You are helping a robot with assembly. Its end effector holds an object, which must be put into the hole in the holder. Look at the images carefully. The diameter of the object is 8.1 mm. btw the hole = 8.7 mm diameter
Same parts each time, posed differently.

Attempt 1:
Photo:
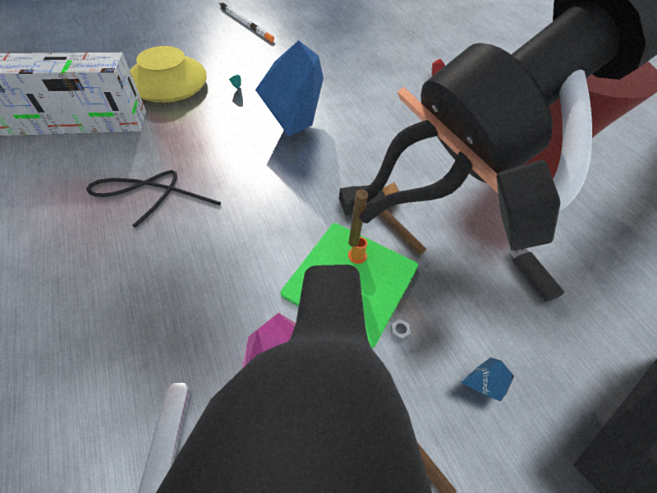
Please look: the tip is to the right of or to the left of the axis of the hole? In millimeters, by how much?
5.1 mm left
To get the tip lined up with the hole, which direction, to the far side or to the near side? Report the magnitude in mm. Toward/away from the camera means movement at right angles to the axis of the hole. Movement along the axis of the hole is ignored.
4.3 mm to the far side
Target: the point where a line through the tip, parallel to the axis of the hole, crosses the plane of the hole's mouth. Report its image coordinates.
[352, 245]

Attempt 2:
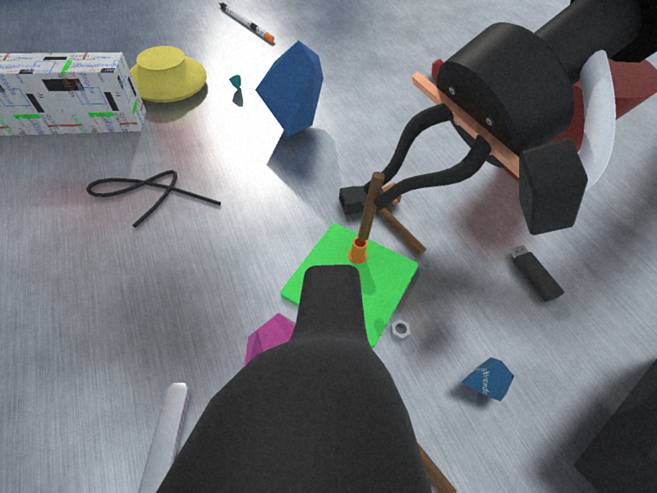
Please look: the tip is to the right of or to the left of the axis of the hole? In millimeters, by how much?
1.3 mm right
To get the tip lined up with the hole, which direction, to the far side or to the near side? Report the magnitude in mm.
5.3 mm to the far side
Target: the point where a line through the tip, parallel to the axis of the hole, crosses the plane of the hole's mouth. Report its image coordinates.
[360, 248]

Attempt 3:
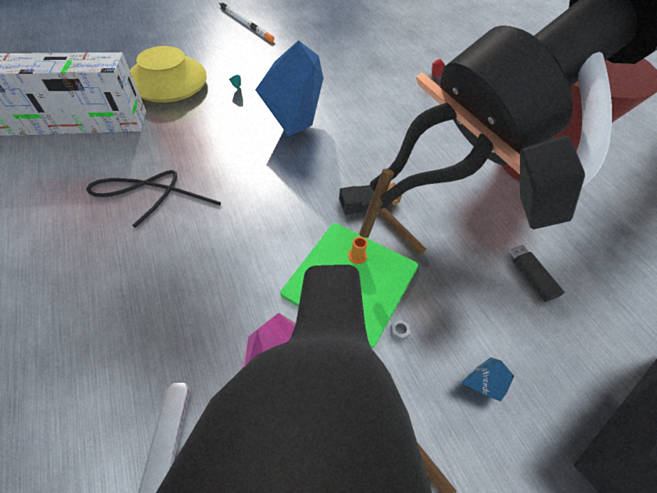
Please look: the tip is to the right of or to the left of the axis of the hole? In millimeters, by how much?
1.7 mm right
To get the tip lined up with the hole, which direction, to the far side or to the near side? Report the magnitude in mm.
0.5 mm to the near side
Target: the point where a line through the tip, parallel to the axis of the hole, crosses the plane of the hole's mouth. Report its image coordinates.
[362, 242]

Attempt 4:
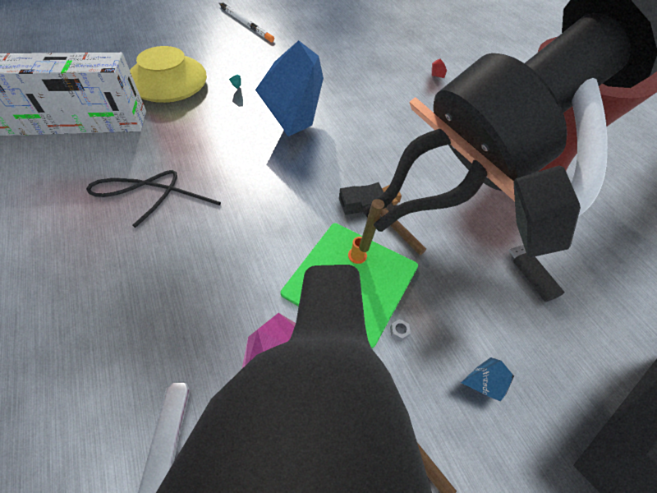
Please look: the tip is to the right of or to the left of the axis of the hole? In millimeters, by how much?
3.9 mm right
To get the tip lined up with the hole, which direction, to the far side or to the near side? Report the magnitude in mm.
4.9 mm to the far side
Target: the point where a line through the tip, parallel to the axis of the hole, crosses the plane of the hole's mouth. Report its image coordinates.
[364, 248]

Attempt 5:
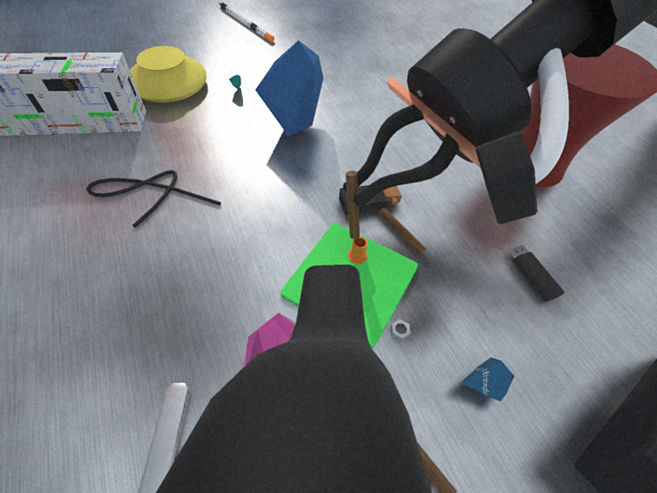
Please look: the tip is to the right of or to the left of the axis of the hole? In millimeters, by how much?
5.1 mm left
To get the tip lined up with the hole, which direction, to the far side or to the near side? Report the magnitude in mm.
3.5 mm to the near side
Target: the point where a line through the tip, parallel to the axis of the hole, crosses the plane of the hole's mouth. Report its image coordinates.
[354, 237]

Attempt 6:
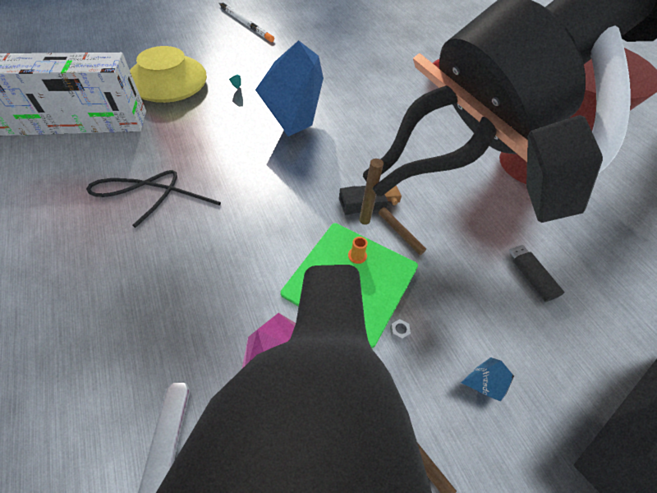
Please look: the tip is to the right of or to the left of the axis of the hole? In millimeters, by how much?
0.0 mm
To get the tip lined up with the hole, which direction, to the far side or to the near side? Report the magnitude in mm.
0.0 mm
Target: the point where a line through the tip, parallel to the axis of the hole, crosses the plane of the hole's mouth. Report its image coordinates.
[360, 242]

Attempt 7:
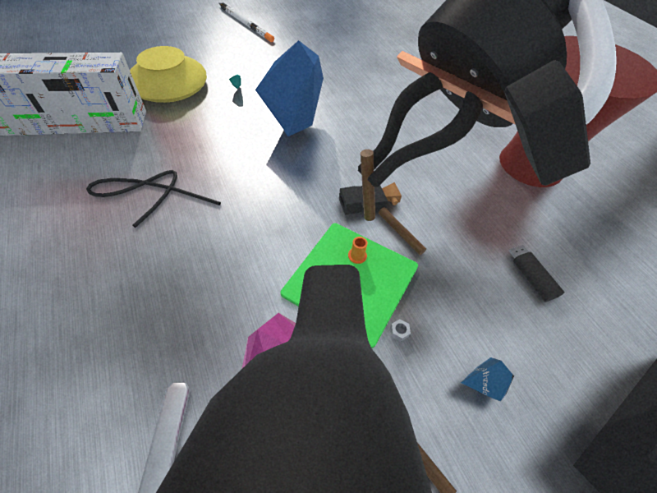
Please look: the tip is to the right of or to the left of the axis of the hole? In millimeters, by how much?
3.0 mm right
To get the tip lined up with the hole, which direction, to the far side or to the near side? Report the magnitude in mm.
2.6 mm to the near side
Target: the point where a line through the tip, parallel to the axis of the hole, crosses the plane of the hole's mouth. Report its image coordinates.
[364, 240]

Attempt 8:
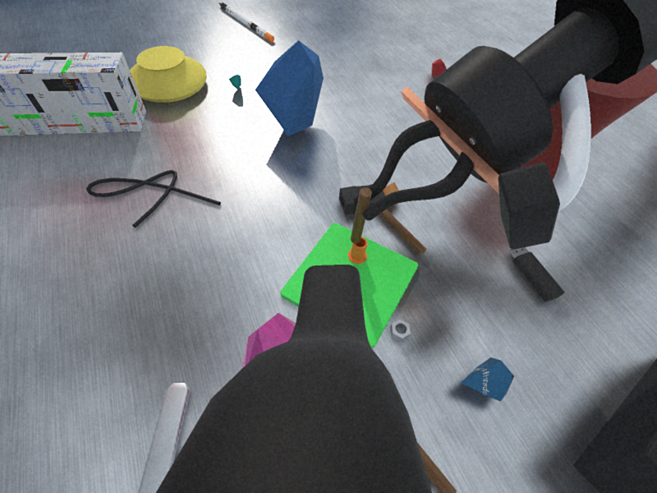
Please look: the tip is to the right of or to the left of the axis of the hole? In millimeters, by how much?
4.1 mm left
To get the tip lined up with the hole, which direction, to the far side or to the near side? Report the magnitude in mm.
1.1 mm to the near side
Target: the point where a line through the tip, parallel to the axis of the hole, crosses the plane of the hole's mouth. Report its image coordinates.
[355, 240]
